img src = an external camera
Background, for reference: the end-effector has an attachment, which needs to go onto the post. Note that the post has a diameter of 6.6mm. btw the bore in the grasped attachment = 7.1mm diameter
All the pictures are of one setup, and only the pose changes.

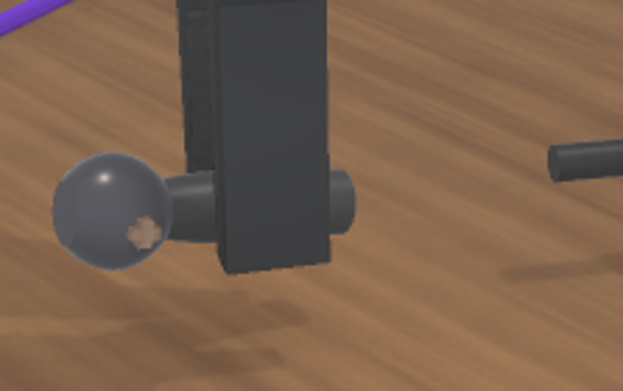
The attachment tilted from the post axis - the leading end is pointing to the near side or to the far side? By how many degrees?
far side, 14 deg

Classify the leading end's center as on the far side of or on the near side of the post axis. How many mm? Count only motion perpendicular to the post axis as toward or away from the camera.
near side, 2.9 mm

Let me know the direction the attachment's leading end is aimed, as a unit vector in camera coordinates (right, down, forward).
[0.76, -0.03, 0.64]

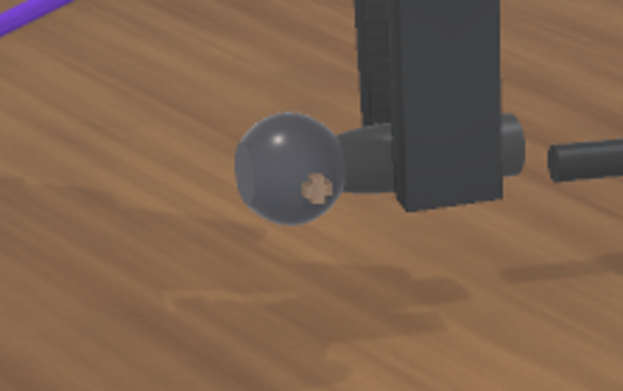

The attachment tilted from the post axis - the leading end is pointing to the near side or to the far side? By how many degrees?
far side, 5 deg

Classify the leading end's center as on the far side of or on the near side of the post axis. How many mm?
near side, 4.5 mm

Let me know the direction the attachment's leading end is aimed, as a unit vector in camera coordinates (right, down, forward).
[0.85, -0.11, 0.52]

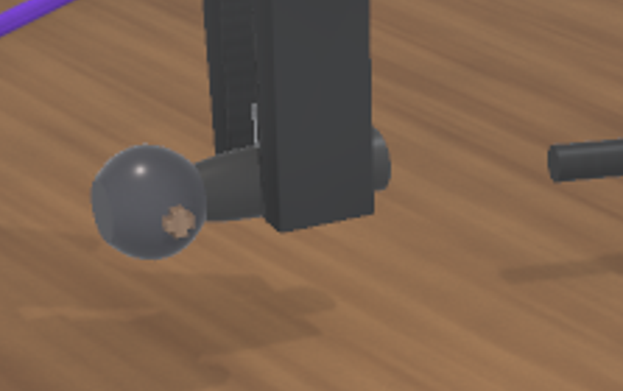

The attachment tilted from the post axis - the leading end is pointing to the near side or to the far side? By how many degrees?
far side, 9 deg

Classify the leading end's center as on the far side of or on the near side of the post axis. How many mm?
near side, 1.8 mm

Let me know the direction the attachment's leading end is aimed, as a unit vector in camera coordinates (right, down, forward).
[0.81, -0.18, 0.56]
